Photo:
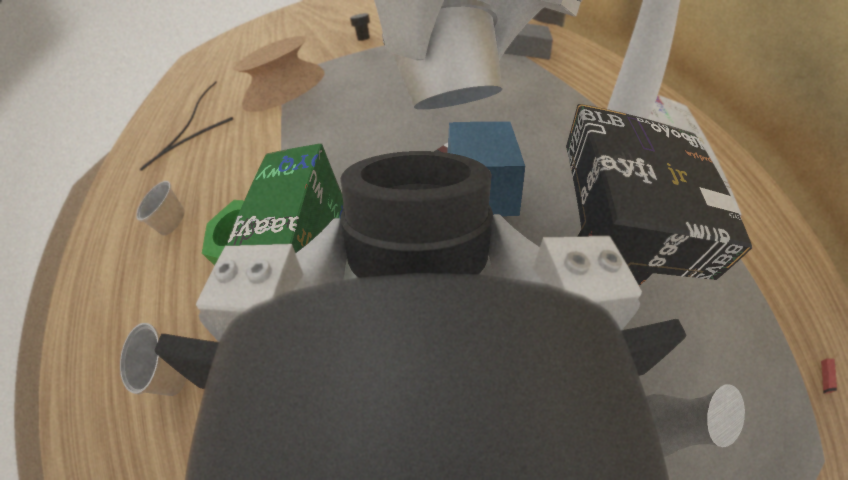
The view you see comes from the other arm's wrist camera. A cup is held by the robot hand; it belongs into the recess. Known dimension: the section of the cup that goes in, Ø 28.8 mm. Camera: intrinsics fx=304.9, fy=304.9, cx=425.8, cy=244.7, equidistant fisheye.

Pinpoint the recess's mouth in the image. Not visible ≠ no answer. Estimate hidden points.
(415, 169)
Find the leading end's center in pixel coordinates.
(458, 98)
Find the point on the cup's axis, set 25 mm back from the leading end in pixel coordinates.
(440, 29)
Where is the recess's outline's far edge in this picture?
(419, 154)
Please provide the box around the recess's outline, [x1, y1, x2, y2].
[360, 154, 471, 189]
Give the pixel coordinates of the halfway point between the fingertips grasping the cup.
(446, 58)
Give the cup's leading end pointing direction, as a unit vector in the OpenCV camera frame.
[0.22, 0.94, 0.27]
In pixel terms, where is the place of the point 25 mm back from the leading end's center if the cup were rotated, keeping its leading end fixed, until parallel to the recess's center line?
(459, 22)
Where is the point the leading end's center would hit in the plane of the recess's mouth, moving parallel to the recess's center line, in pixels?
(456, 155)
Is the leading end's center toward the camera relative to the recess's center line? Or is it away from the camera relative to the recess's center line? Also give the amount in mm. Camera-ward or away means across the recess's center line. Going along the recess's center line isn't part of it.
away, 15.9 mm
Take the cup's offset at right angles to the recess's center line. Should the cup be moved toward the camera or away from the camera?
toward the camera
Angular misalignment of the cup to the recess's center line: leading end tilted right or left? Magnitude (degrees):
right, 13°
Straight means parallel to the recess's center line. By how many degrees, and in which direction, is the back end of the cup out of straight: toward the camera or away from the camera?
16°, away from the camera
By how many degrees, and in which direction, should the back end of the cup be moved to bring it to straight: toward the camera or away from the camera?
16°, toward the camera
